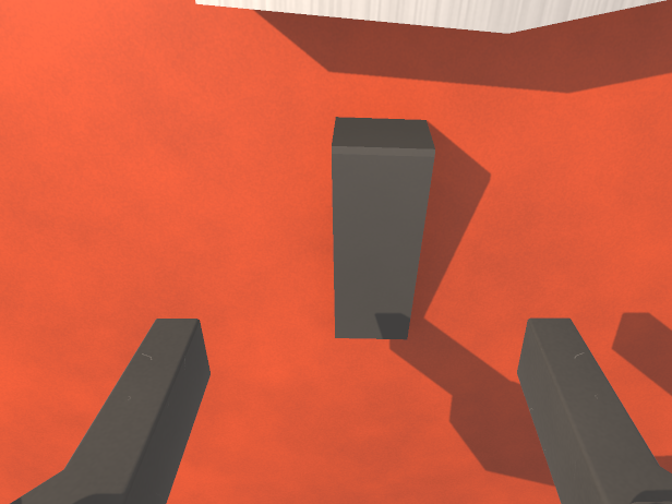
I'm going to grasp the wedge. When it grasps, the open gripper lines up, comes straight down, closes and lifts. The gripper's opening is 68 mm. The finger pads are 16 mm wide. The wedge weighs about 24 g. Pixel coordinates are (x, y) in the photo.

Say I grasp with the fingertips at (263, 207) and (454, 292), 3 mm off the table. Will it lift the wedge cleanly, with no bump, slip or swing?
Yes.
